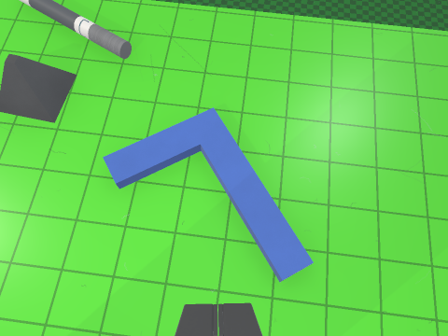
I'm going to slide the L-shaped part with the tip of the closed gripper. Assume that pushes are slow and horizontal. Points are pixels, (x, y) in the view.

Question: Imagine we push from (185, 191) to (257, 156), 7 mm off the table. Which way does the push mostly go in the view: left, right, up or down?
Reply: right

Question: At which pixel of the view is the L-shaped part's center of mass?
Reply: (213, 176)

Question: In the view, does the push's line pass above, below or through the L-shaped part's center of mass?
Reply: Through it

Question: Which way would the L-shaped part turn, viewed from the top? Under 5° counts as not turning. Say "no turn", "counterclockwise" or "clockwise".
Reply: no turn
